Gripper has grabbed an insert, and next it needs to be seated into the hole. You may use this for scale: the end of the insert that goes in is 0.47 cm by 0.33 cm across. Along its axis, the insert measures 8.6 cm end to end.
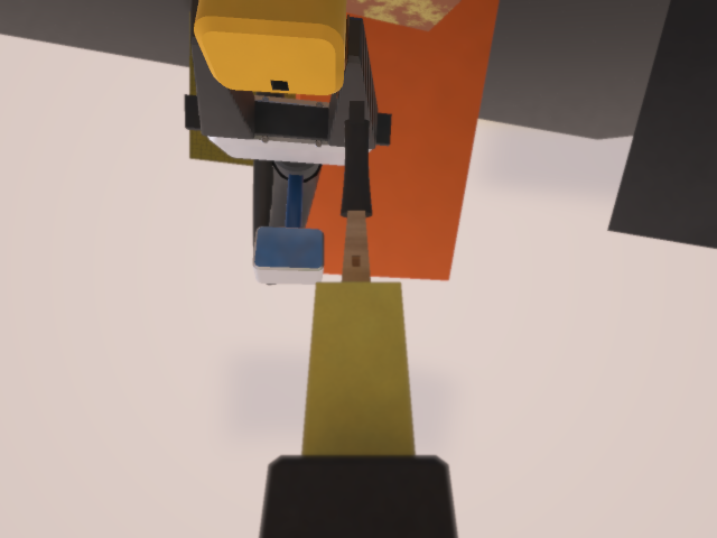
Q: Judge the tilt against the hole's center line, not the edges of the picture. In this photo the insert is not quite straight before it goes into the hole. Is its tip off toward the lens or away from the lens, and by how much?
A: Away from the lens, 20°

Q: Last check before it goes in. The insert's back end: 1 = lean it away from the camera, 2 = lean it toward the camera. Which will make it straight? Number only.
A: 1

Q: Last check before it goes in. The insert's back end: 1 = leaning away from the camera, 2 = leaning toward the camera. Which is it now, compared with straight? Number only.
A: 2

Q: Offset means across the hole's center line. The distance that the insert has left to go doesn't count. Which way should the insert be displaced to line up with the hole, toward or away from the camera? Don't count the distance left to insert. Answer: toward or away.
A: away

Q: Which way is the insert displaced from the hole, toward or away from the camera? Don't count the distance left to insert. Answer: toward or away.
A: toward

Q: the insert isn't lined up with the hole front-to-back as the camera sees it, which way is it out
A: forward, toward the camera

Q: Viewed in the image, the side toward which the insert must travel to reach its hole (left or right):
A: Left

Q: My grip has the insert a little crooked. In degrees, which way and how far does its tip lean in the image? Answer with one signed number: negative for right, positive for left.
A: -2°
